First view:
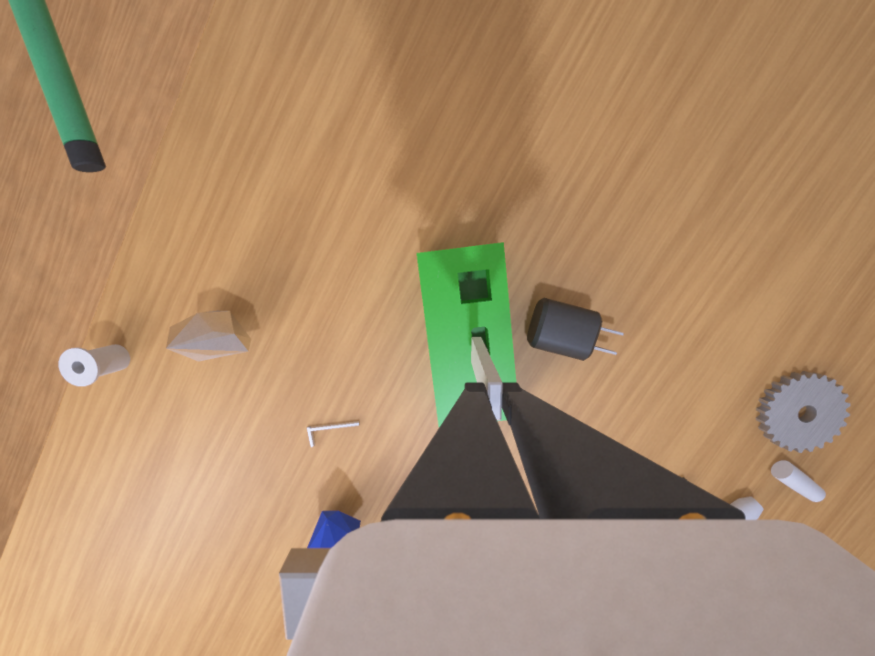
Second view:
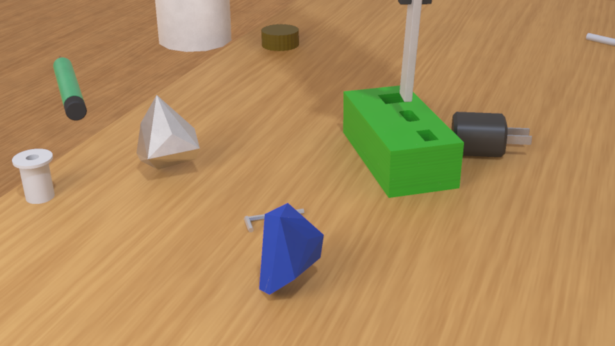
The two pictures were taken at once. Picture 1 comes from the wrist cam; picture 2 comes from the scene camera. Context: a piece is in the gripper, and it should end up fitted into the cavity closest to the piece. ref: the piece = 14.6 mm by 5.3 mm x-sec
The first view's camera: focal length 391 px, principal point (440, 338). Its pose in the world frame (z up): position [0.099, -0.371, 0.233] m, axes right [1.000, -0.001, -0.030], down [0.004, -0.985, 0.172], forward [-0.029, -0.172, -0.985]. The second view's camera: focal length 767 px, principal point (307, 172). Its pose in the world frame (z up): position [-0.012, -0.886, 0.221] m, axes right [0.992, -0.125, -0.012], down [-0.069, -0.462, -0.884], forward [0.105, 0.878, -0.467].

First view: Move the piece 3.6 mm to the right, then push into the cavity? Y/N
No. Tilt the piece's rear end 3° toward the top of the picture, pivoting on its tip. Turn it 7° anticlockwise, as seen from its rear end. Then make that move, and guide it straight in.
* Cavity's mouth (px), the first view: (480, 343)
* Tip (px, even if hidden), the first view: (476, 349)
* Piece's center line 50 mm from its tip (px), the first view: (486, 378)
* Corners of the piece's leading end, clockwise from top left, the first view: (472, 337), (480, 337), (479, 361), (472, 361)
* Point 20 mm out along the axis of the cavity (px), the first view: (483, 349)
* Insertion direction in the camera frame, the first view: [0.03, -0.17, 0.98]
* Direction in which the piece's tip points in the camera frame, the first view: [0.00, -0.22, 0.98]
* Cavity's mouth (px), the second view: (409, 115)
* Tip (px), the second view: (405, 98)
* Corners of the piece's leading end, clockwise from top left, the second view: (400, 94), (406, 93), (410, 102), (404, 102)
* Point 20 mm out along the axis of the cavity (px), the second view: (410, 88)
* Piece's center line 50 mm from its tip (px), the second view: (412, 27)
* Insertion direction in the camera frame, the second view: [0.01, 0.88, 0.47]
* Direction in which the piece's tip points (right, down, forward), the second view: [-0.02, 0.86, 0.50]
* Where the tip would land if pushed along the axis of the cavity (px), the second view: (404, 116)
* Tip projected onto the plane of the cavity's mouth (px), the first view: (474, 344)
